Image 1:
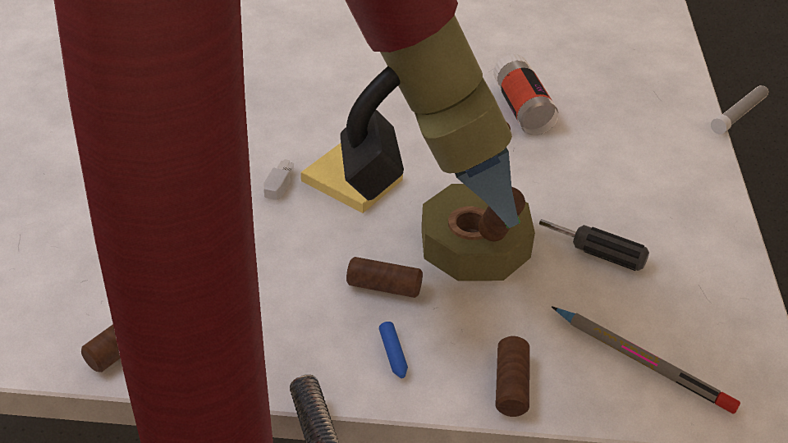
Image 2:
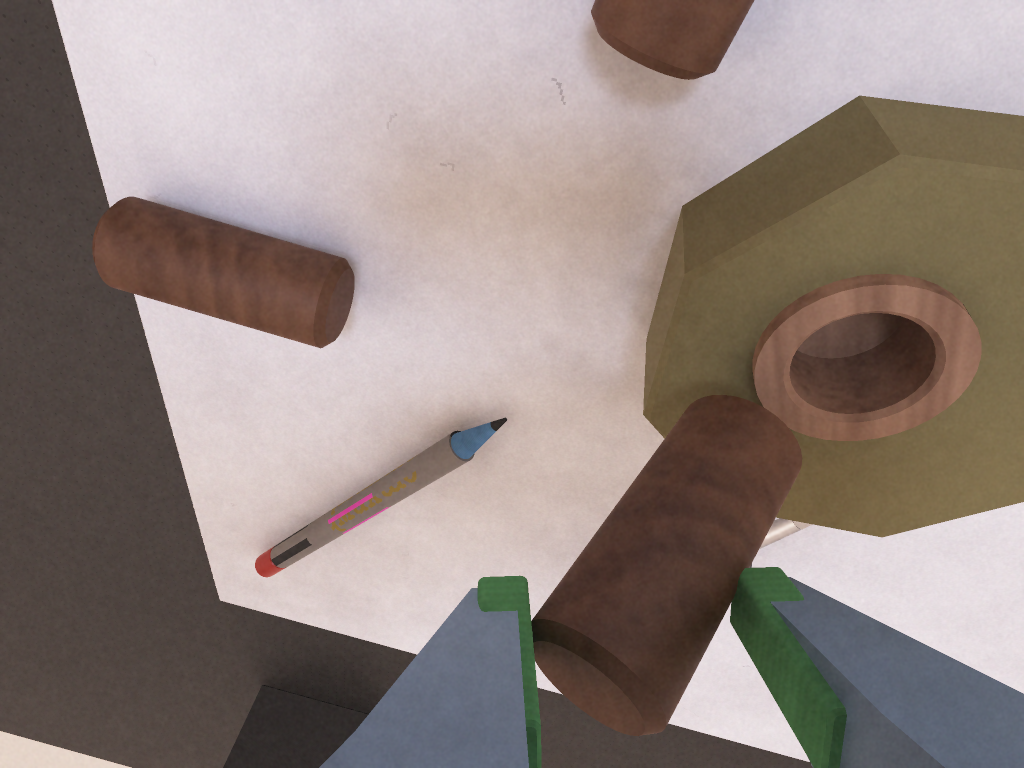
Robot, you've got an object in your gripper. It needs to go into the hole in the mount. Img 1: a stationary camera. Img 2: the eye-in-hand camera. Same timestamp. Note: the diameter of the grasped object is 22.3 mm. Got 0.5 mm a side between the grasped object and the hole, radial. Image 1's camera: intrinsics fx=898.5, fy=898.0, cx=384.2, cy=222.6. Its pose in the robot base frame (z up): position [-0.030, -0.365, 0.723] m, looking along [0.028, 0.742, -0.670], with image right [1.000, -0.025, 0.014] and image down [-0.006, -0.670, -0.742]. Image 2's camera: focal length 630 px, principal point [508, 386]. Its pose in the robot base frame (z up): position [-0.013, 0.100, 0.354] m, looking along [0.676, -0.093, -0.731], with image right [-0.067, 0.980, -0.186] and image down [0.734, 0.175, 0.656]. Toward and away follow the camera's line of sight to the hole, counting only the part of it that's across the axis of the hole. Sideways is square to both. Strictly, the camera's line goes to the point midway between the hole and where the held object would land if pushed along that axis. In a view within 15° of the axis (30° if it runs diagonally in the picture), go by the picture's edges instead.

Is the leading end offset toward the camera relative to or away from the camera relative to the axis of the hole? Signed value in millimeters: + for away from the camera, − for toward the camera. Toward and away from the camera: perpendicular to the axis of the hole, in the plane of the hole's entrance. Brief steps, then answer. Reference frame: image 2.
Image 2: leading end at [742, 436], hole at [861, 370]
Image 1: leading end at [492, 228], hole at [471, 221]
Let g be the gap along the axis, d the offset away from image 2's camera, and s the offset to the right in image 2
s ≈ -21.5 mm
In image 2 it looks 5.8 mm out along the axis: 0.67 g + 0.74 d + 0.09 s = 5.8
In image 1 it looks 16.1 mm across the axis (right is positive): 0.78 d - 0.62 s = 16.1
Solving: g = 7.6 mm, d = 3.6 mm
So: 3.6
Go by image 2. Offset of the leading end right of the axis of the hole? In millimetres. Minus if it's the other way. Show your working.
Leading end at [742, 436], hole at [861, 370]
Gap along the axis ≈ 7.8 mm
Pushed straight in, it lands at [739, 407]
Its miss has a component of 127.0 px left
Scale that way ≈ 5.91 px/mm
Offset = 127.0 / 5.91 = 21.5 mm
So: -21.5
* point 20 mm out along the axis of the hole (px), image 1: [473, 201]
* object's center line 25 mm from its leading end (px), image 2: [682, 533]
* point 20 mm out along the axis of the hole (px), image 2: [890, 453]
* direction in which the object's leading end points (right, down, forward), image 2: [0.60, -0.59, 0.54]
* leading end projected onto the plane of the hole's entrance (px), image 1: [491, 236]
